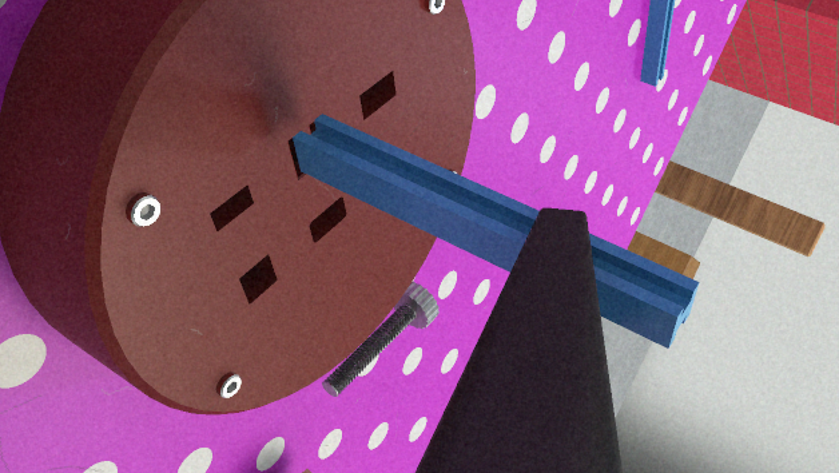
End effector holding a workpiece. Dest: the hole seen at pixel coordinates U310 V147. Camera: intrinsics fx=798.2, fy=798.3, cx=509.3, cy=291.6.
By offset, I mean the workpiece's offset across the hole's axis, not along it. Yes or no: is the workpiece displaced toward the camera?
Yes
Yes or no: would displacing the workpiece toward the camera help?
No
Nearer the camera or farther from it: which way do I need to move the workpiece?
Farther from it.
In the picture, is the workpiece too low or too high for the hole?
It's too high in the picture.
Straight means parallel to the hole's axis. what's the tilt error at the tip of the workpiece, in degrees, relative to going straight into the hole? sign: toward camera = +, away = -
+2°
